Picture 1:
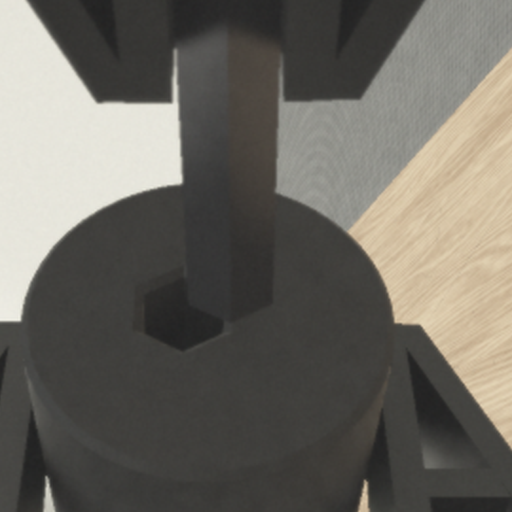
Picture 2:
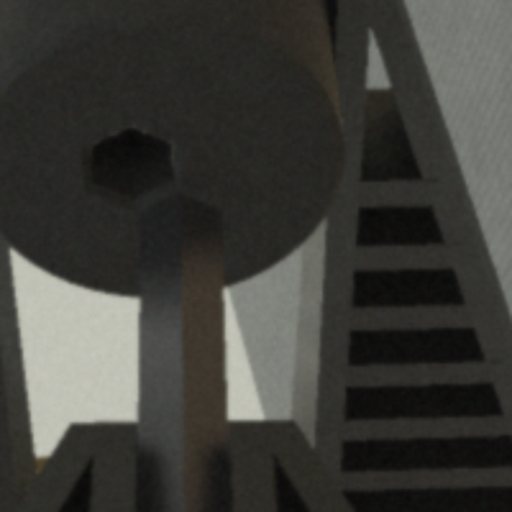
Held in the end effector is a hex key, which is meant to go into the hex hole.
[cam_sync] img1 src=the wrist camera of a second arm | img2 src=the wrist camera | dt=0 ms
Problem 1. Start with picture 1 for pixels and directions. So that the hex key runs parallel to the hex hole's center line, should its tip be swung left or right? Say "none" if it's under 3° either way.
none

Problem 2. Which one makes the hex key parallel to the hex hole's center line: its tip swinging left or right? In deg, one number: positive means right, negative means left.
-1

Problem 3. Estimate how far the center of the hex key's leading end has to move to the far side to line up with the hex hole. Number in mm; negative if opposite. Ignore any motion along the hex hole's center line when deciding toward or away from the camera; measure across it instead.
1.8

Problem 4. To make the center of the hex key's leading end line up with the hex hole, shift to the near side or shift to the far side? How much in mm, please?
1.8 mm to the far side

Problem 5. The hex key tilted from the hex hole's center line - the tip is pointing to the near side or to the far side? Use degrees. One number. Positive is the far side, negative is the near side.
-3

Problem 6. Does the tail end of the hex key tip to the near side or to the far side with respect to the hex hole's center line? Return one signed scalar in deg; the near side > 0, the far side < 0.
-3

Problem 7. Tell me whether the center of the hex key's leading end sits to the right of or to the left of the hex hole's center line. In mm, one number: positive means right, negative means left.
3.8

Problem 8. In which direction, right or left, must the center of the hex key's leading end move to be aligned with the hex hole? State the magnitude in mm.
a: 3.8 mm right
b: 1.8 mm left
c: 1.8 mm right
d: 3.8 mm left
d
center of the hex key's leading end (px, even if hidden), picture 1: (230, 289)
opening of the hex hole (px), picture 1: (183, 308)
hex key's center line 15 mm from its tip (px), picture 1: (228, 145)
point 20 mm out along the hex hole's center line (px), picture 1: (179, 132)
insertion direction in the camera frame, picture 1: [0.00, 0.55, 0.83]
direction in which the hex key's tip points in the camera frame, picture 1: [0.02, 0.59, 0.81]
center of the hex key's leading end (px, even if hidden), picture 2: (181, 225)
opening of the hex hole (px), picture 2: (132, 169)
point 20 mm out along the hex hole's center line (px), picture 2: (136, 352)
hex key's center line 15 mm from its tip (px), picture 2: (182, 359)
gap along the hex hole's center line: 4.8 mm
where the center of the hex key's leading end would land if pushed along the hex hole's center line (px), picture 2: (179, 184)
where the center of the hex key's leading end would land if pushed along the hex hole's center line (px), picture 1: (229, 326)
